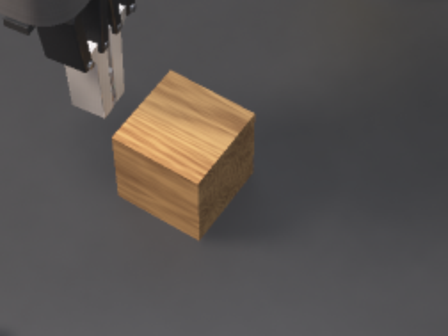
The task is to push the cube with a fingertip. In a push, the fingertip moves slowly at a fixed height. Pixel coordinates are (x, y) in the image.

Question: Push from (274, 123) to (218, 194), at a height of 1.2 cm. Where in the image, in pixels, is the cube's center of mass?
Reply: (184, 155)

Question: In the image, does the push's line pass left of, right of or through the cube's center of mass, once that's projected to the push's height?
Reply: Right of it

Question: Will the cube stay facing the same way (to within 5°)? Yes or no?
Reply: No
